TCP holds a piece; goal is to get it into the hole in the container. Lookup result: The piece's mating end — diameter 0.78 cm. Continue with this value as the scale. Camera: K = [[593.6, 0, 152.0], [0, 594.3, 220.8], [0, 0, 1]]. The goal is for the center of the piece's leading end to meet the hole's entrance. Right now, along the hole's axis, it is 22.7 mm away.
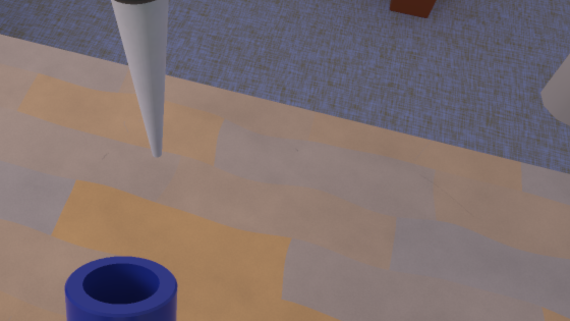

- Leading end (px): (157, 154)
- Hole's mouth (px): (121, 282)
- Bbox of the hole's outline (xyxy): [82, 263, 159, 304]
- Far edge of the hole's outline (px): (122, 263)
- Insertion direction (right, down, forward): [-0.01, 0.90, 0.44]
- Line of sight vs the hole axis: 58°
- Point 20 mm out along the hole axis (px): (119, 177)
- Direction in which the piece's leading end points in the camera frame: [0.08, 0.63, 0.77]
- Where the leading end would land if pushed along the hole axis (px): (155, 271)
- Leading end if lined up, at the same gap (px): (118, 162)

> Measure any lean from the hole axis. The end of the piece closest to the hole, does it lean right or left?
It leans right.

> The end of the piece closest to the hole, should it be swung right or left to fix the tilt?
It should be swung left.

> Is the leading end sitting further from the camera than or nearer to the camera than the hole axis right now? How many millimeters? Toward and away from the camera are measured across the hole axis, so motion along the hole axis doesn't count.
Further, 3.8 mm

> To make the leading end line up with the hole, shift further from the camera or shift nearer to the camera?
Nearer

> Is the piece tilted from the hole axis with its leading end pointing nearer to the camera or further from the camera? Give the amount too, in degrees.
Further, 25°

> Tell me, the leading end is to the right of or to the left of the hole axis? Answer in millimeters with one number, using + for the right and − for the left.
6.3

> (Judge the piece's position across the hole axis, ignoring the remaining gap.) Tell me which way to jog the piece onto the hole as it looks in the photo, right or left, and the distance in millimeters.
Left, 6.3 millimeters
